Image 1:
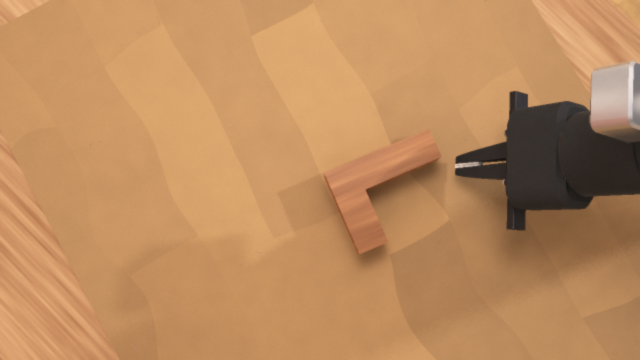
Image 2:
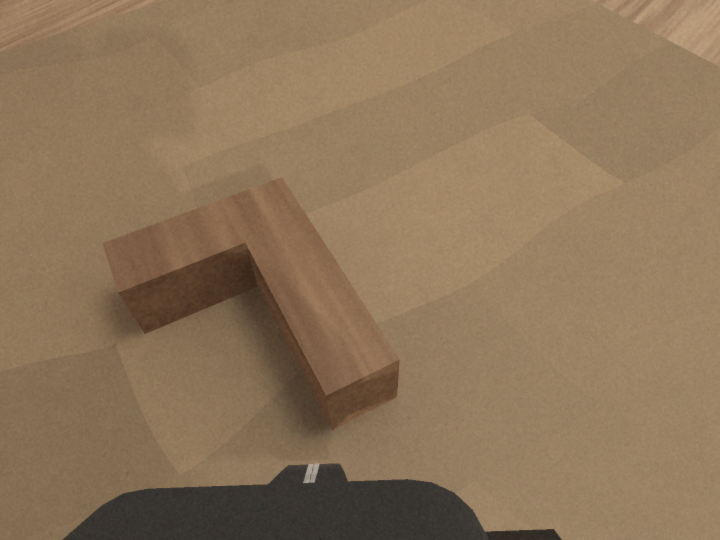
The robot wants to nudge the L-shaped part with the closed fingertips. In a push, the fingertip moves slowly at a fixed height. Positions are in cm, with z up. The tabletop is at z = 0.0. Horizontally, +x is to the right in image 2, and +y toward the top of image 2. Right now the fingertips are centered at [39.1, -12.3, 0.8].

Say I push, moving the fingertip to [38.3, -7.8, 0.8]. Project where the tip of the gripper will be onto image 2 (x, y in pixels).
[294, 331]

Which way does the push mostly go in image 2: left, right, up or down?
up

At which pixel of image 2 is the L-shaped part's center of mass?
[263, 283]

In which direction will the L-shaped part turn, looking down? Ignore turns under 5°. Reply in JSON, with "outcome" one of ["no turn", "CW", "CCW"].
{"outcome": "CCW"}

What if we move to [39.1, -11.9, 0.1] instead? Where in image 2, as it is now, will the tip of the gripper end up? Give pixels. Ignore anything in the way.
[317, 465]

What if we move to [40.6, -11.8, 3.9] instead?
[366, 410]
